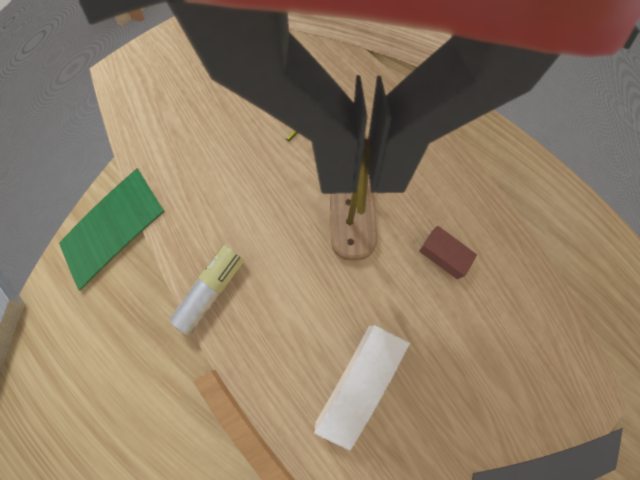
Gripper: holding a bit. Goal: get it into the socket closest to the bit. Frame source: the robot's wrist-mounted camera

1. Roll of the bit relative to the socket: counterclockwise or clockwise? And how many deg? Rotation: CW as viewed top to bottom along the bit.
Can't tell exactly from this view: probably between 12° clockwise and 24° counterclockwise. I'd look again from closer, or from another side.
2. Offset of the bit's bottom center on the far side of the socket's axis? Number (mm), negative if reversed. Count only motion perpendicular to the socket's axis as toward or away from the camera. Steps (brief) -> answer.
Bottom at (361, 210), socket at (350, 241)
Gap along the axis ≈ 44.6 mm
Pushed straight in, it lands at (351, 242)
Its miss has a component of 0.1 px towards the camera
Scale that way ≈ 1.85 px/mm
Offset = 0.1 / 1.85 = 0.1 mm
Final answer: -0.1
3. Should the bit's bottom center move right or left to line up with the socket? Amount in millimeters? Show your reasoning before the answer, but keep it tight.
Bottom at (361, 210), socket at (350, 241)
Gap along the axis ≈ 44.6 mm
Pushed straight in, it lands at (351, 242)
Its miss has a component of 0.9 px right
Scale that way ≈ 1.93 px/mm
Offset = 0.9 / 1.93 = 0.5 mm
Final answer: 0.5 mm left
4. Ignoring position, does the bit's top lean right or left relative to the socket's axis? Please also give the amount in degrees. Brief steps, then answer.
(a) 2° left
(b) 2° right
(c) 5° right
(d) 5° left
Bottom at (361, 210)
30 mm back along its center line: (363, 174)
If it were straight, that would be at (371, 175)
The difference has a component of 7.9 px left
At about 3.3 px/mm, that's 7.9 / 3.3 = 2.4 mm
Its top leans asin(2.4 / 30) = 5° that way, so its bottom points right
Final answer: d
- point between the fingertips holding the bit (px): (361, 171)
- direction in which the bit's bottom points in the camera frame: [0.09, 0.28, 0.95]
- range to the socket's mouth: 16.9 cm
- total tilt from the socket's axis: 5°
